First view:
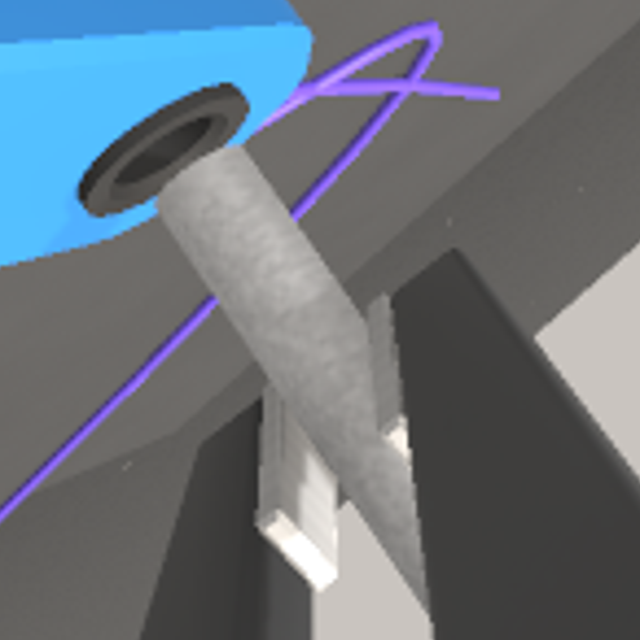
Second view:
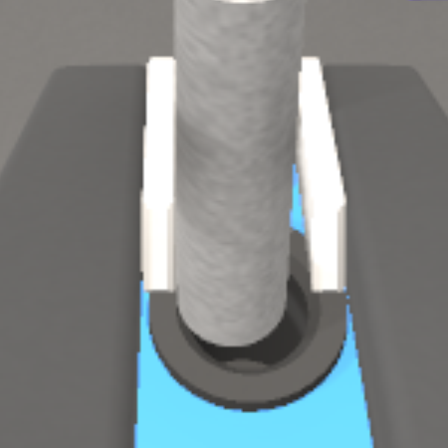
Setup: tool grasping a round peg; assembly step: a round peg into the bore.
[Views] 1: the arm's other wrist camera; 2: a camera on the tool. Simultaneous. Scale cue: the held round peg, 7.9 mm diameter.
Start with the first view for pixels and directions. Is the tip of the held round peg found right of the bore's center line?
yes
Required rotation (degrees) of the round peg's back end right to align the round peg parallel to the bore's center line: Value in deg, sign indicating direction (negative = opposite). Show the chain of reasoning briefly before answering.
Tip at [198, 177]
20 mm back along its center line: [353, 402]
If it were straight, that would be at [353, 402]
The difference has a component of 0.0 px right
At about 14.3 px/mm, that's 0.0 / 14.3 = 0.0 mm
Its back end leans asin(0.0 / 20) = 0° that way
Answer: 0
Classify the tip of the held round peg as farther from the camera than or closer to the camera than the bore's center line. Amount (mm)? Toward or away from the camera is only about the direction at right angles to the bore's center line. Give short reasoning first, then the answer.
The first view: tip at [198, 177], bore at [169, 157]
The second view: tip at [231, 295], bore at [248, 305]
Let g be the gap along the axis, d the offset away from the first view's camera, and s the offset to the right in the first view
s ≈ 1.0 mm
In the first view it looks 2.5 mm out along the axis: 0.96 g + 0.29 d = 2.5
In the second view it looks 0.6 mm out along the axis: 0.5 g + 0.85 d + 0.17 s = 0.6
Solving: g = 3.0 mm, d = -1.2 mm
Answer: closer, 1.2 mm
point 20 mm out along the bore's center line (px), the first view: [319, 377]
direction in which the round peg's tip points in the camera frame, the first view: [-0.57, -0.75, 0.35]
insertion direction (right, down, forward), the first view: [-0.57, -0.75, 0.35]
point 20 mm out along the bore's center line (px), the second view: [254, 143]
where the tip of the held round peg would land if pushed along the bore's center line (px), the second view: [230, 316]
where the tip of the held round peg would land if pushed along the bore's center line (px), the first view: [177, 146]
